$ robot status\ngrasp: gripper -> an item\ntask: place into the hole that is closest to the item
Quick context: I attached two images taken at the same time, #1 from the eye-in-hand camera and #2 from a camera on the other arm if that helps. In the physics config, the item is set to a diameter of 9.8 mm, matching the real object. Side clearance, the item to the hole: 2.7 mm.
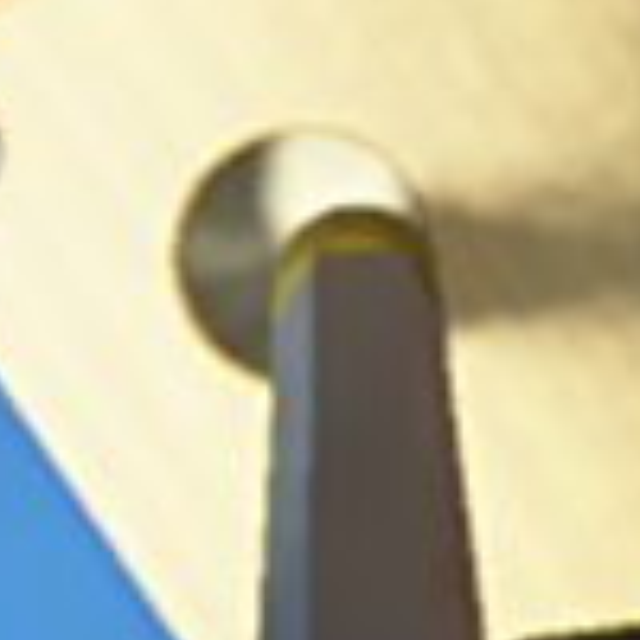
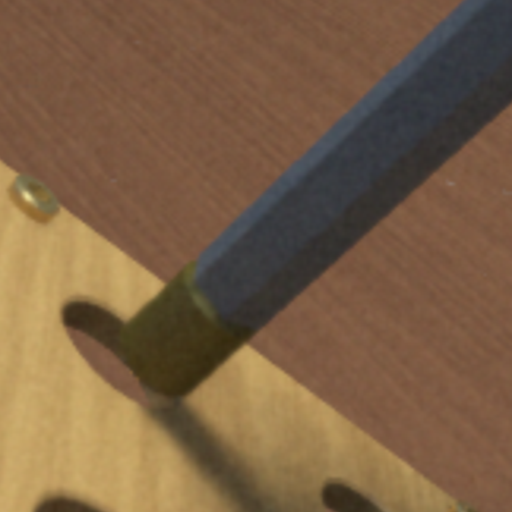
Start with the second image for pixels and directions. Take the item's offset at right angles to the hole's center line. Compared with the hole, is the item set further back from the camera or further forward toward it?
Further forward

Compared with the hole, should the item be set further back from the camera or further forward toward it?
Further back

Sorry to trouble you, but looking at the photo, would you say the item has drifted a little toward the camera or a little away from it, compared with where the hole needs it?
toward

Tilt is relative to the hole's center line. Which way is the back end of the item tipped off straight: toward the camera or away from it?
The back end is tipped toward the camera.

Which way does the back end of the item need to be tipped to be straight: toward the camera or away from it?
The back end needs to be tipped away from the camera.

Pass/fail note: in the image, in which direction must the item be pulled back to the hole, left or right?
Left
